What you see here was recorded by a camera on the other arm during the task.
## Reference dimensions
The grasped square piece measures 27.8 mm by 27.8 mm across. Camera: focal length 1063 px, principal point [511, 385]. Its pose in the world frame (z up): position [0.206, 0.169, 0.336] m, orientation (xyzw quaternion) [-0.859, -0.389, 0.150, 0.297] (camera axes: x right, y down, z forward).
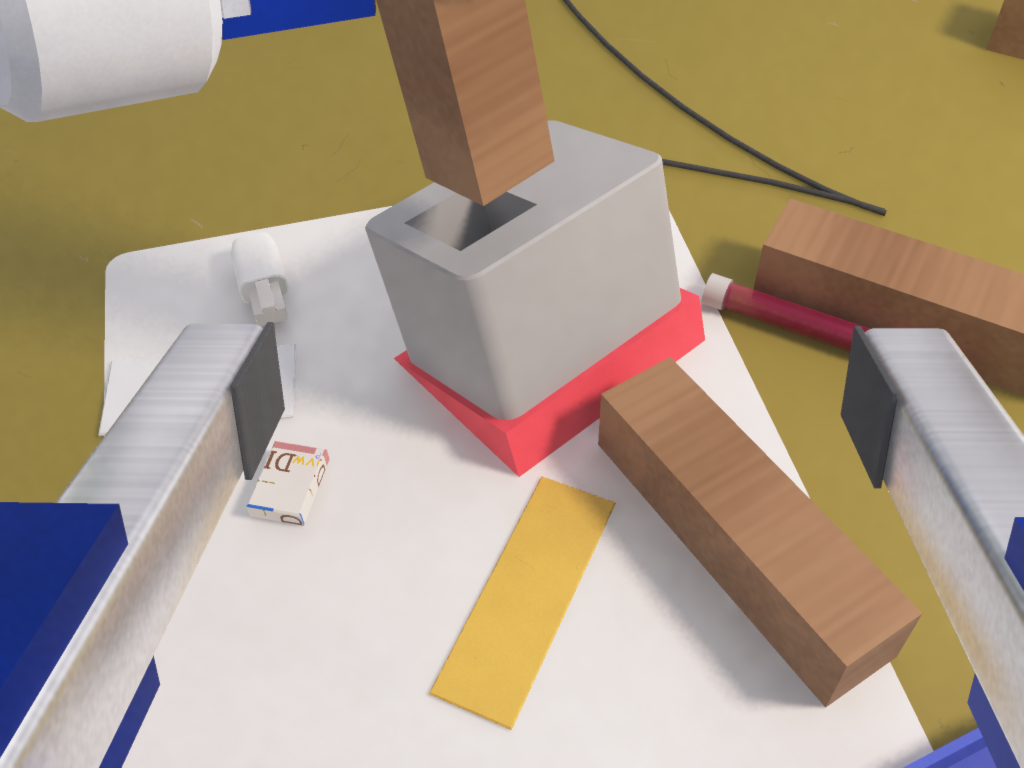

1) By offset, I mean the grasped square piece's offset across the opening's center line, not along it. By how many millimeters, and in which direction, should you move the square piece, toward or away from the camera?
15.7 mm away from the camera

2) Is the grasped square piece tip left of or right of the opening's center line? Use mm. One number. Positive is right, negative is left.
9.4

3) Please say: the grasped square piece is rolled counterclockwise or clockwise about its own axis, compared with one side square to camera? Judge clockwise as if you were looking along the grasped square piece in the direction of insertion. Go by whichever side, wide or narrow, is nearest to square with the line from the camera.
counterclockwise

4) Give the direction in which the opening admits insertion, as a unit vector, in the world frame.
[0.28, 0.00, -0.96]

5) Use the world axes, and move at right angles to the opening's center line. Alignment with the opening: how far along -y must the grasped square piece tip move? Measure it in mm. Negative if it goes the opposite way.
0.0

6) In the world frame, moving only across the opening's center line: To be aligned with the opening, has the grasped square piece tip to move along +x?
no

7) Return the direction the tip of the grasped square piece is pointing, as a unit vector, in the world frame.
[0.23, 0.02, -0.97]

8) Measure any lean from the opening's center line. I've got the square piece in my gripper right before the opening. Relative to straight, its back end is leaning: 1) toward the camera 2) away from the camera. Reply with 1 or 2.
1

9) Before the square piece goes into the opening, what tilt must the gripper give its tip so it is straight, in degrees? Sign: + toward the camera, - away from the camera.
+3.3°

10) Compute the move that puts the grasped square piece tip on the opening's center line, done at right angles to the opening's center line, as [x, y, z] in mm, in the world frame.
[-17.6, 0.0, -5.2]

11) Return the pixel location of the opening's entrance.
[469, 213]

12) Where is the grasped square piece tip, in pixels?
[489, 169]

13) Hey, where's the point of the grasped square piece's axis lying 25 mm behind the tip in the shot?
[471, 93]

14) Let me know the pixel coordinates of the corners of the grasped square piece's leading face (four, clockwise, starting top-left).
[425, 177], [495, 136], [554, 161], [483, 206]

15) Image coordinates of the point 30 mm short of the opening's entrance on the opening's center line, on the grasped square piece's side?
[446, 128]

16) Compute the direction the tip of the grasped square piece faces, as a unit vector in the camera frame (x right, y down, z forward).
[0.19, 0.73, 0.66]

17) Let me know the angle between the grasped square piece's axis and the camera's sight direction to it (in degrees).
60.5

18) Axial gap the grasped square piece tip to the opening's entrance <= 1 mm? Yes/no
no

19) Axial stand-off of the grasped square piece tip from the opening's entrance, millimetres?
21.0 mm

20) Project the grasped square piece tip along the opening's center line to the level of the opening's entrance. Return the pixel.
[504, 229]

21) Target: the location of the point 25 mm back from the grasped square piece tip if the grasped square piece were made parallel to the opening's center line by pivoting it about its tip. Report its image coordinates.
[469, 91]
